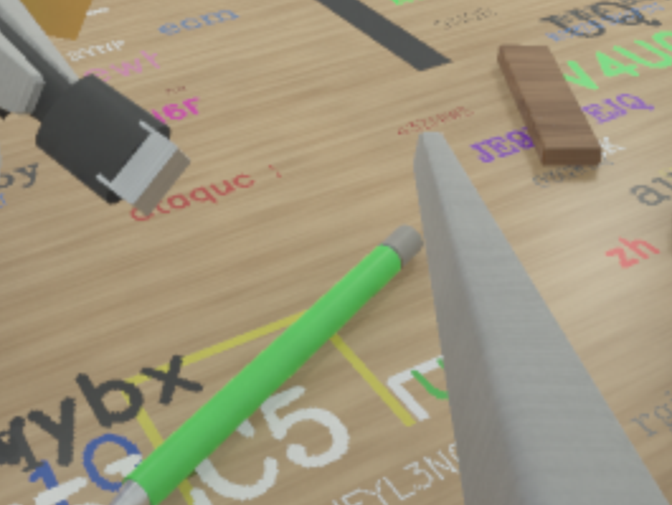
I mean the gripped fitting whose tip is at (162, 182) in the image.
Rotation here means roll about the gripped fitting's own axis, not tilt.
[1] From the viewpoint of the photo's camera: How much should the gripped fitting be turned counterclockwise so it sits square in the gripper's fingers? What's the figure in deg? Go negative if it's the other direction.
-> 25.4
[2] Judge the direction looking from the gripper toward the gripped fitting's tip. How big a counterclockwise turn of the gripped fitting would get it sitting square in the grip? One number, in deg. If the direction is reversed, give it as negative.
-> -25.4
